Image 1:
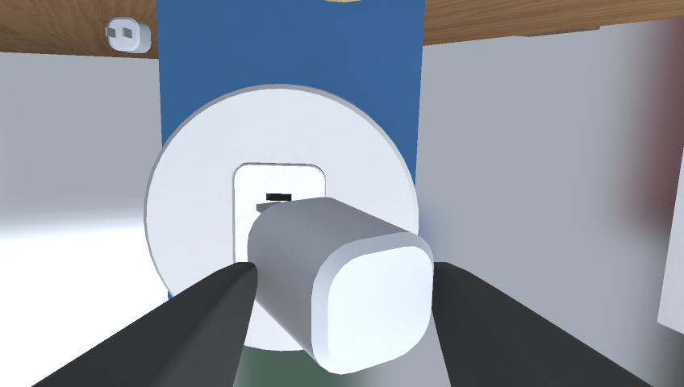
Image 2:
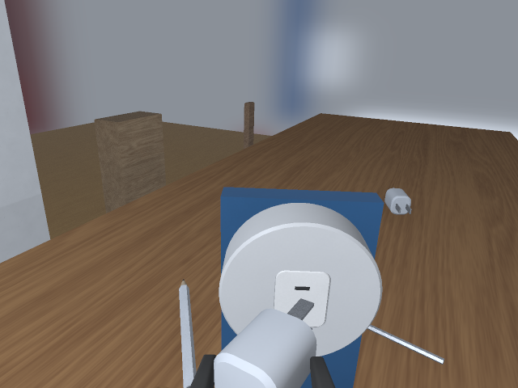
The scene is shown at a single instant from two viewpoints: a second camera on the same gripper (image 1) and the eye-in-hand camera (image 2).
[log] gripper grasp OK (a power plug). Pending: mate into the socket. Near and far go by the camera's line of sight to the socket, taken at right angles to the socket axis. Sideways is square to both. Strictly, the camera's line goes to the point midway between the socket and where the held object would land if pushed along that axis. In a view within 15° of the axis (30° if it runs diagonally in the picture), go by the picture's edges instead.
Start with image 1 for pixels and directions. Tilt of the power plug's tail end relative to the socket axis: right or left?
Right

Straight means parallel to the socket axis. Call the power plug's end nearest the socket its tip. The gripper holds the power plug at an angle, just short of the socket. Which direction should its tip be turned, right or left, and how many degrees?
Right, 28 degrees

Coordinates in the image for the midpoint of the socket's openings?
[278, 220]

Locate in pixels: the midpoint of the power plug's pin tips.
[267, 229]

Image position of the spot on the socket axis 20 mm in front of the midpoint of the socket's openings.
[268, 241]

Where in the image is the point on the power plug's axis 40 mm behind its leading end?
[352, 286]

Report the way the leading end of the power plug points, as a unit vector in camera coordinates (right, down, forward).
[-0.51, -0.21, 0.83]

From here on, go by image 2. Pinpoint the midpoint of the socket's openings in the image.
[301, 300]

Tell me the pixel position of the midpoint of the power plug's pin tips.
[306, 314]

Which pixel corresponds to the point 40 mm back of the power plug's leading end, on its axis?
[257, 374]

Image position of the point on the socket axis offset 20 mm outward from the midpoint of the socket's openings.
[305, 330]

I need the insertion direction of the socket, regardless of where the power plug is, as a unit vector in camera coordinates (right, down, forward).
[0.02, -0.36, 0.93]

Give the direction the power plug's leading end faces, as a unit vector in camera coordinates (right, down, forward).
[0.53, -0.26, 0.81]

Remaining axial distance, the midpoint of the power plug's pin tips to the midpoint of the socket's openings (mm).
9.7 mm

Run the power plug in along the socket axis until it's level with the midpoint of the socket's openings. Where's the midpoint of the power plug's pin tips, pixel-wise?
[304, 300]

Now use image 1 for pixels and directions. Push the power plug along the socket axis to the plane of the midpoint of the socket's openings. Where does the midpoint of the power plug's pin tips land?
[272, 220]

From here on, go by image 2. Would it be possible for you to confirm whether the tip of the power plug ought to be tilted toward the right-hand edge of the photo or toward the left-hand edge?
It ought to be tilted toward the left-hand edge.
